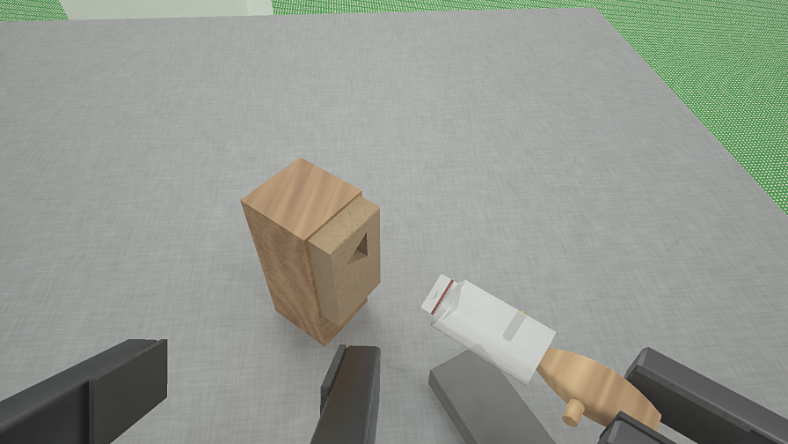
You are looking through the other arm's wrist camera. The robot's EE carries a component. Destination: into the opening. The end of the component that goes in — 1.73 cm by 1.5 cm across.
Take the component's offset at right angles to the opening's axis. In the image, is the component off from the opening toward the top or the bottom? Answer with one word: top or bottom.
top
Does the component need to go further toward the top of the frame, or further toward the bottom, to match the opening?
Further toward the bottom
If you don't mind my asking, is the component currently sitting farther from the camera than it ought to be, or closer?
farther
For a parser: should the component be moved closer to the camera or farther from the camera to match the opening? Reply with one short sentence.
It should be moved closer to the camera.
